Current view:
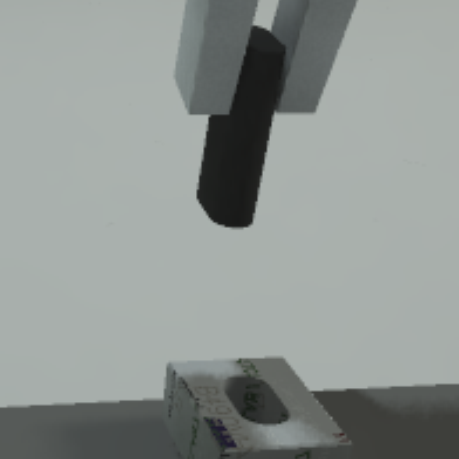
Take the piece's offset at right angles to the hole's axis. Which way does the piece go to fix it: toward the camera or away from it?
Toward the camera, 37.6 mm.
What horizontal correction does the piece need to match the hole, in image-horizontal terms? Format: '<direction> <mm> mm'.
right 9.7 mm
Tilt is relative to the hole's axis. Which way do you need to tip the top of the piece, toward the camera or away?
away
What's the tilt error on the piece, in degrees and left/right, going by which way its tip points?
3° left
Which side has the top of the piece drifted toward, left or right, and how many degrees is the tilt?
Right, 3°
